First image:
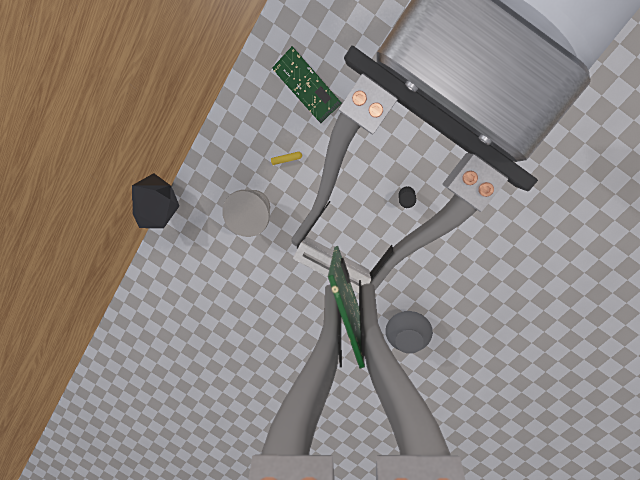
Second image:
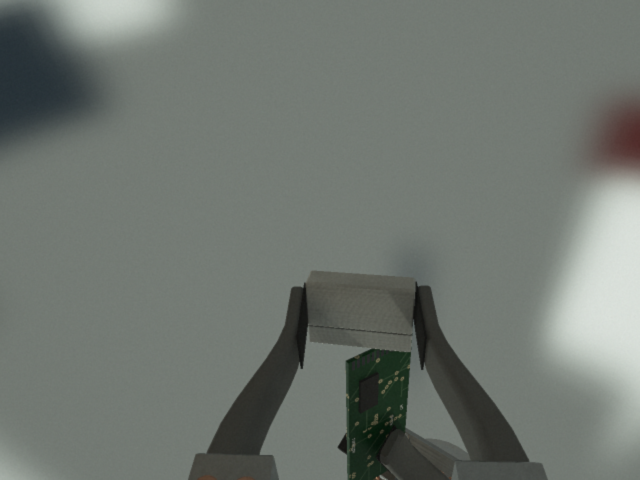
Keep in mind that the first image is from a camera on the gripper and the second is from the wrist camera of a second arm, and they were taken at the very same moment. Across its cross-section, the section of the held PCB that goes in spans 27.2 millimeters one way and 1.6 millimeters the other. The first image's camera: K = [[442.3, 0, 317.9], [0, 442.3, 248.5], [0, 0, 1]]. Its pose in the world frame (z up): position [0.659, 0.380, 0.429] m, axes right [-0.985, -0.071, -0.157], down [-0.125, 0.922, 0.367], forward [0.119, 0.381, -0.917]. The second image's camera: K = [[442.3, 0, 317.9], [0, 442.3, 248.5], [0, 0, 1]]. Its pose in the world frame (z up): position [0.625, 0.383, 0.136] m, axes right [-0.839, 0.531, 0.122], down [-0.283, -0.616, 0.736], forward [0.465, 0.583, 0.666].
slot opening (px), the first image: (331, 269)
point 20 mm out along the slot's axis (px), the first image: (329, 278)
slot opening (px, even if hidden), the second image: (360, 339)
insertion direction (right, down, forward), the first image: [0.07, -0.13, 0.99]
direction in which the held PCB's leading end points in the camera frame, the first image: [0.06, -0.13, 0.99]
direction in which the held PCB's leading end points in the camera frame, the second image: [-0.04, -0.89, -0.46]
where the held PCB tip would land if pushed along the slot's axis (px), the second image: (380, 342)
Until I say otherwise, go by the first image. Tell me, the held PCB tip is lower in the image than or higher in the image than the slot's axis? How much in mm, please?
2.7 mm lower
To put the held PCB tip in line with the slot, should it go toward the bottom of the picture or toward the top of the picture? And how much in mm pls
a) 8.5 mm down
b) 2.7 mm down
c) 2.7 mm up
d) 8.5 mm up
c
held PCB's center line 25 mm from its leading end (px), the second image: (378, 400)
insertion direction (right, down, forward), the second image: [-0.04, -0.88, -0.47]
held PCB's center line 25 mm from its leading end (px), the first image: (346, 289)
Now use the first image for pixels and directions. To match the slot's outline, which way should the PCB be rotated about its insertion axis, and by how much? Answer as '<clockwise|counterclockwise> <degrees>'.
counterclockwise 43
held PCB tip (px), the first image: (346, 276)
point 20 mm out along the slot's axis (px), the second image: (359, 383)
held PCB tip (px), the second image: (380, 345)
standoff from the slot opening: 1.3 mm
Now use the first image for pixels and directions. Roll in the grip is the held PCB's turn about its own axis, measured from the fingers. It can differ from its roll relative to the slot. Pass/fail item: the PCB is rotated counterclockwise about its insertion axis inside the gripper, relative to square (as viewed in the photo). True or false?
True
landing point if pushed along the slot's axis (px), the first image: (346, 275)
